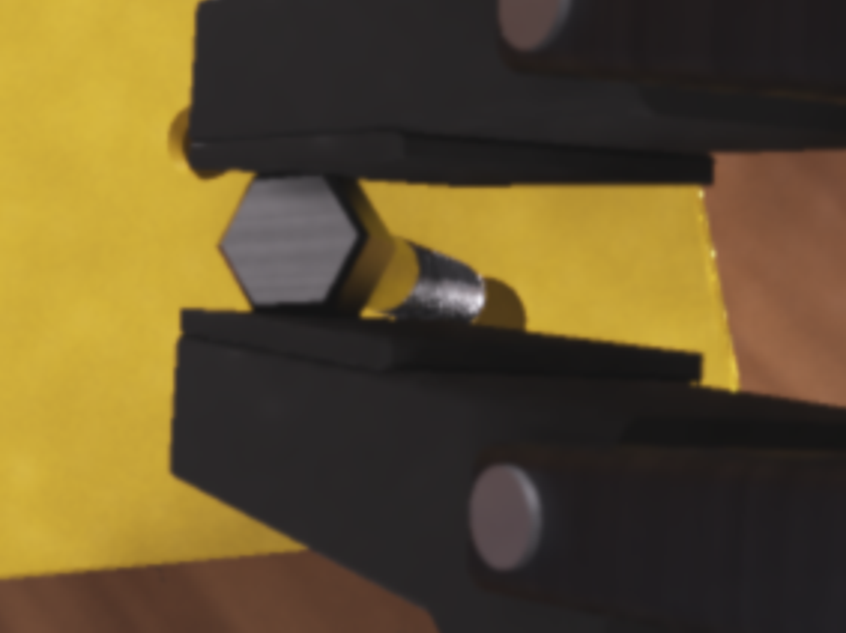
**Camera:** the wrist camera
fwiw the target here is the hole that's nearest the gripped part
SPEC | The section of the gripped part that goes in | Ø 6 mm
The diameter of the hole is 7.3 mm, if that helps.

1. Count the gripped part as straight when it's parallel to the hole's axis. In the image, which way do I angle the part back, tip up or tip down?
Tip up
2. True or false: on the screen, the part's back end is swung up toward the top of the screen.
True
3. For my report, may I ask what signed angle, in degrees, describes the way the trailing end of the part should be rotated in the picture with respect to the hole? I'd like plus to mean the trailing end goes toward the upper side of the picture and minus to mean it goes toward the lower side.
-5°
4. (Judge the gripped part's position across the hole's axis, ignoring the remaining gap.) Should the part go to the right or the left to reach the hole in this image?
The right
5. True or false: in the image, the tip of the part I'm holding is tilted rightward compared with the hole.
True
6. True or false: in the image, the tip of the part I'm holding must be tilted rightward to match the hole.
False
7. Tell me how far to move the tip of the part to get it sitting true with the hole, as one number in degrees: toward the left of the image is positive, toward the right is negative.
9°
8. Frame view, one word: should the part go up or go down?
down
